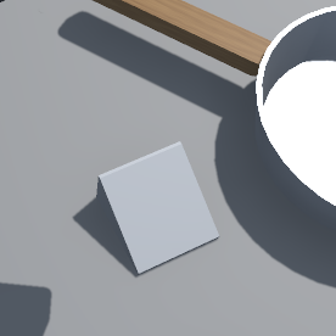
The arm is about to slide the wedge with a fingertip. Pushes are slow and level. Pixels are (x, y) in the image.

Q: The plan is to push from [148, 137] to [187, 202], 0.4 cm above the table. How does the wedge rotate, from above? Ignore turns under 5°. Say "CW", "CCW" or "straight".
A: CW
